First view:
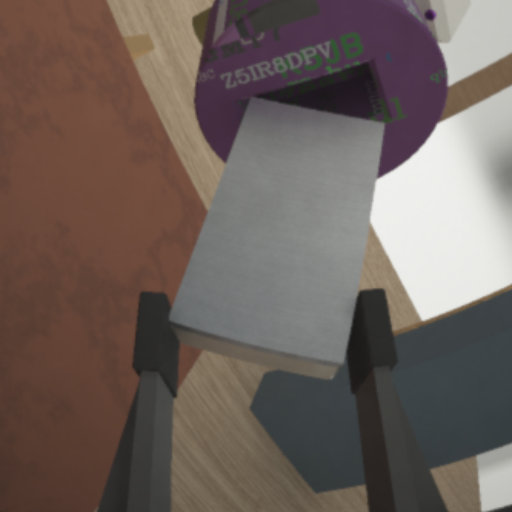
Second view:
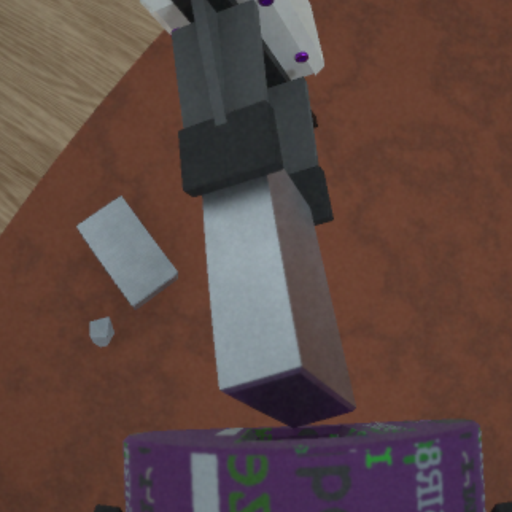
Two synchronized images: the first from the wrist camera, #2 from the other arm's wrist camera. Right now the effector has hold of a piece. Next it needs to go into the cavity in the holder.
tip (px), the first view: (315, 127)
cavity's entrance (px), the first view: (313, 112)
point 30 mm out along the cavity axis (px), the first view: (322, 184)
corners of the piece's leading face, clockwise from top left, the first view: (255, 97), (381, 122), (372, 155), (255, 131)
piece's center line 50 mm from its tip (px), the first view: (273, 287)
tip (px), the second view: (295, 404)
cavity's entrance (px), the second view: (300, 432)
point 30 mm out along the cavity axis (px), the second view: (294, 305)
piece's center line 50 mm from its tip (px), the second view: (266, 231)
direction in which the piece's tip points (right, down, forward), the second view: [0.18, 0.75, -0.64]
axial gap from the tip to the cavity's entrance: 6.6 mm
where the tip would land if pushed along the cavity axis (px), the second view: (297, 432)
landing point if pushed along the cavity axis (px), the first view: (313, 113)

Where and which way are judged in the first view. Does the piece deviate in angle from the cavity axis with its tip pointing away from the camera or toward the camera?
toward

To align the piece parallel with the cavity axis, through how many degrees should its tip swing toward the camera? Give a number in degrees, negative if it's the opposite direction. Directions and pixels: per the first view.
-11

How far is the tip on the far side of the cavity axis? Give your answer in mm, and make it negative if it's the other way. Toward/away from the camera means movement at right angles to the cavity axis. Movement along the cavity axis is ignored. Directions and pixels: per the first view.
0.6

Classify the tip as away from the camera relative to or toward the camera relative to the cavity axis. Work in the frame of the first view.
away

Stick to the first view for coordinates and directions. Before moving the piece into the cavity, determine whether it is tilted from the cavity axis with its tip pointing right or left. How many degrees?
right, 17°

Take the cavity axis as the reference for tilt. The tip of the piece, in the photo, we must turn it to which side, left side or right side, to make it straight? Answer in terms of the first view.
left

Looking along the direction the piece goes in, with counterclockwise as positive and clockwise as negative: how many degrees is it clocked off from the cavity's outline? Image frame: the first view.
-22°

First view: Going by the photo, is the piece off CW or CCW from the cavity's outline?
It's off 22° CW.
